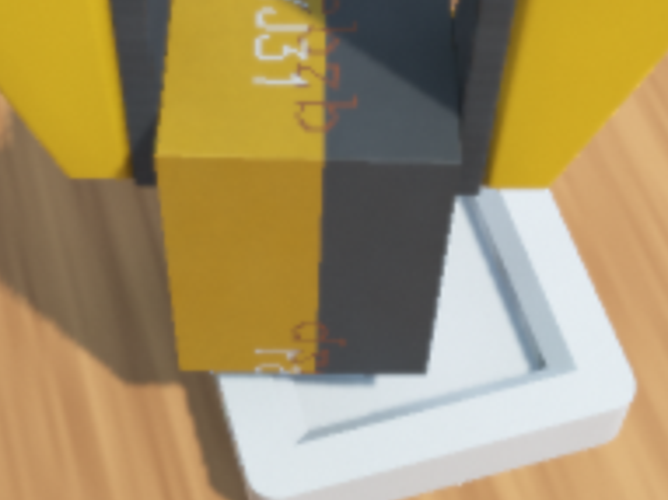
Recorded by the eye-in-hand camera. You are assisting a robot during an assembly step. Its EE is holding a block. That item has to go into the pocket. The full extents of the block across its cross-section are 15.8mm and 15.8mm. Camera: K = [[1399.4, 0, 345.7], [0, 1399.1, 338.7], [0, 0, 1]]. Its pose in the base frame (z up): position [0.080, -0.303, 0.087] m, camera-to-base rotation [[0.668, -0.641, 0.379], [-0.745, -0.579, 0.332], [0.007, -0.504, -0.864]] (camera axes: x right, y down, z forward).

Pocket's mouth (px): x=392, y=285
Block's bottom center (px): x=306, y=274
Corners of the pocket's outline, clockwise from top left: x=243, y=217, x=468, y=164, x=550, y=357, x=308, y=421
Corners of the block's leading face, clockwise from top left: x=195, y=179, x=420, y=186, x=426, y=377, x=179, y=371
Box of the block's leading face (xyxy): [179, 179, 426, 377]
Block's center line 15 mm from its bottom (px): x=309, y=124
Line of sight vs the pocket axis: 32.5°
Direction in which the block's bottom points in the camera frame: [-0.04, 0.54, 0.84]
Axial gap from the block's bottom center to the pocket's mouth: 2.1 mm
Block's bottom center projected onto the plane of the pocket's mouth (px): x=306, y=291
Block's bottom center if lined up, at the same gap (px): x=393, y=268
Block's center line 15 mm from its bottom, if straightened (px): x=301, y=134
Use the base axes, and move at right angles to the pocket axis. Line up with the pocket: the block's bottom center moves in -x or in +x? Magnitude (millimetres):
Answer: 4.3 mm +x
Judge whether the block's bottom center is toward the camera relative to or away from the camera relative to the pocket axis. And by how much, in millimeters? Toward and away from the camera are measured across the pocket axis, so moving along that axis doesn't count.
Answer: 0.6 mm toward
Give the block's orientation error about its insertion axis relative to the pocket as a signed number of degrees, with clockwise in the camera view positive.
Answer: 16.8°
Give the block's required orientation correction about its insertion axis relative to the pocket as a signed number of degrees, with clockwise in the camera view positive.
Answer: -16.8°
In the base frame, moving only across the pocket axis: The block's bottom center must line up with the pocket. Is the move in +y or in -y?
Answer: -y
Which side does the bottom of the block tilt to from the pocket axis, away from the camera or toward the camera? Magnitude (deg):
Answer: 2.8° toward
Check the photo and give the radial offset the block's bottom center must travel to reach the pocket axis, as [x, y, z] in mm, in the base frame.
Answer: [4.3, -4.1, 0.0]
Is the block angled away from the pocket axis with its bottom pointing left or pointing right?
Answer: Left
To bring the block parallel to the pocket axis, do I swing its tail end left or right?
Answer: Left
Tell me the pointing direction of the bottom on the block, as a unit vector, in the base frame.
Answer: [-0.06, -0.01, -1.00]
